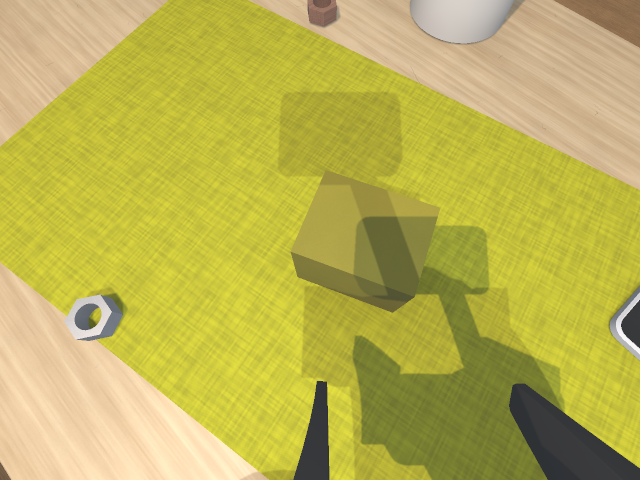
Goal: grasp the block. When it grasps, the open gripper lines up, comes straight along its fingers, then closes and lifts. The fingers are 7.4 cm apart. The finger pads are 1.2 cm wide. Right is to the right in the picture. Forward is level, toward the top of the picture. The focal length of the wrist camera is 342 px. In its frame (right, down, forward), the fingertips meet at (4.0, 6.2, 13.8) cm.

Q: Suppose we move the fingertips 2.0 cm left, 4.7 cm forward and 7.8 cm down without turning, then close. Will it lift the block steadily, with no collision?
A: No
